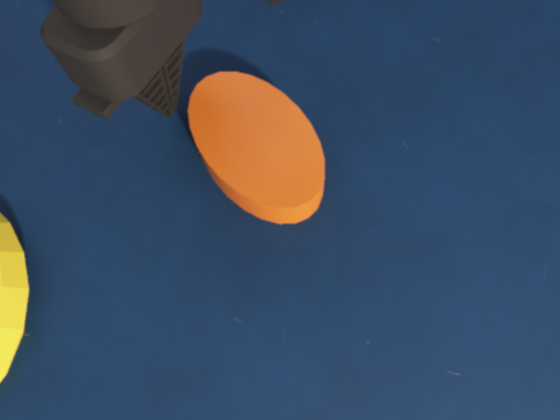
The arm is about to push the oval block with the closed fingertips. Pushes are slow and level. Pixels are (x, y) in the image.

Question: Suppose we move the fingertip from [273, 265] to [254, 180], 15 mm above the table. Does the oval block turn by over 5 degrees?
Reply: No.
